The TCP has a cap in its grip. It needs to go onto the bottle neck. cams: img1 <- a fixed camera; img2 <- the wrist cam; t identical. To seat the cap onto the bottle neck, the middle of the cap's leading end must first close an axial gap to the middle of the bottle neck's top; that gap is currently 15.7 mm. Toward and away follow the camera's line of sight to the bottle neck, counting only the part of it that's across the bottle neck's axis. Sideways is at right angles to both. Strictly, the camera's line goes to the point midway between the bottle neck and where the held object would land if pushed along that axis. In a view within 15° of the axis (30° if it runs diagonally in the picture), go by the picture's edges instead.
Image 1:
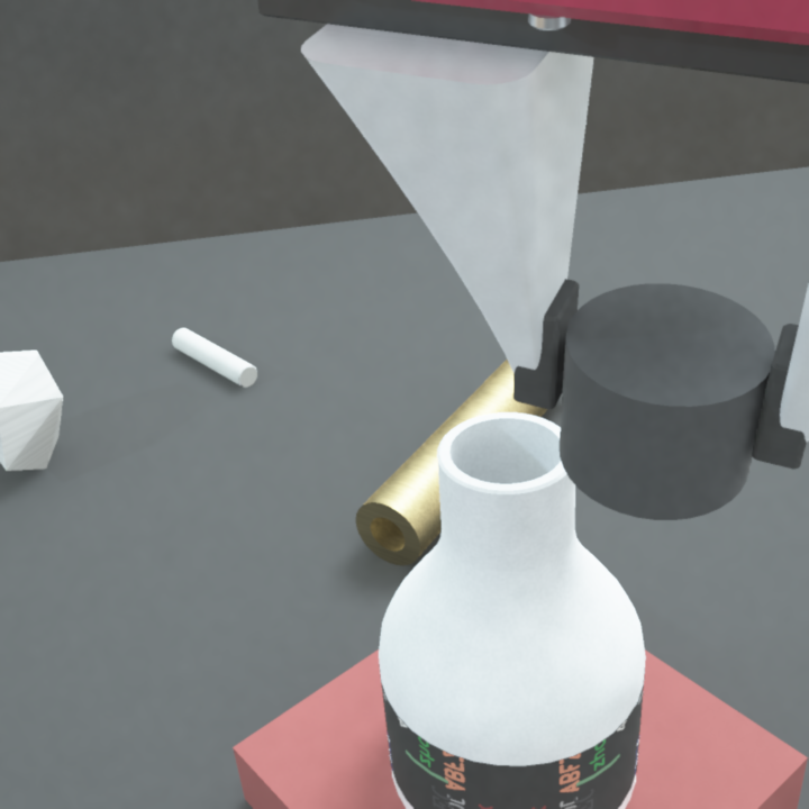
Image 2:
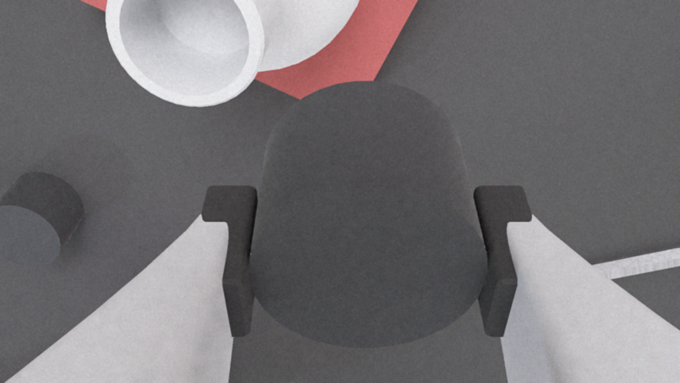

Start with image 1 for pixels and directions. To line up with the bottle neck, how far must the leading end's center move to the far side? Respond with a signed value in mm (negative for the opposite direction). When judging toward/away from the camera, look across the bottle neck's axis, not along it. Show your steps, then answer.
Image 1: leading end at [652, 453], bottle neck at [506, 449]
Image 2: leading end at [362, 164], bottle neck at [184, 36]
Let g be the gap along the axis, d the offset away from image 1's camera, and s the offset to the right in image 1
s ≈ 25.7 mm
In image 1 it looks -1.1 mm out along the axis: 0.81 g + 0.58 d - 0.04 s = -1.1
In image 2 it looks -0.6 mm out along the axis: 0.46 g - 0.5 d - 0.73 s = -0.6
Solving: g = 15.6 mm, d = -21.9 mm
Final answer: 21.9
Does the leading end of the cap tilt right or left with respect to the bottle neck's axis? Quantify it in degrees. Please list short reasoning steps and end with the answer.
Leading end at [652, 453]
20 mm back along its center line: [666, 357]
If it were straight, that would be at [660, 348]
The difference has a component of 5.4 px right
At about 6.7 px/mm, that's 5.4 / 6.7 = 0.8 mm
Its back end leans asin(0.8 / 20) = 2° that way, so its leading end points left
Final answer: 2° left
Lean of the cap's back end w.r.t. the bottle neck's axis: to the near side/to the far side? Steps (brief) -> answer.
Leading end at [652, 453]
20 mm back along its center line: [666, 357]
If it were straight, that would be at [660, 348]
The difference has a component of 8.0 px to the near side
At about 3.34 px/mm, that's 8.0 / 3.34 = 2.4 mm
Its back end leans asin(2.4 / 20) = 7° that way, so its leading end points to the far side
Final answer: Near side
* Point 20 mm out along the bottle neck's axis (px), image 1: [504, 360]
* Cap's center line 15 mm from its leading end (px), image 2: [365, 232]
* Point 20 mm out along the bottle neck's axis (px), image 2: [146, 89]
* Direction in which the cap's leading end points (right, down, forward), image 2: [0.00, -0.66, 0.76]
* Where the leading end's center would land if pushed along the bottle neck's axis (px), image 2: [366, 116]
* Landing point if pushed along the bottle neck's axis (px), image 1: [647, 527]
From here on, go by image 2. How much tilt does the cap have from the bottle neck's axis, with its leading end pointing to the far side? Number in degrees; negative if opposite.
-4
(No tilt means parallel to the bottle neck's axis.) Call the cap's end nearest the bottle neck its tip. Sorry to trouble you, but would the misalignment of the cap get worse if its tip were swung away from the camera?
No
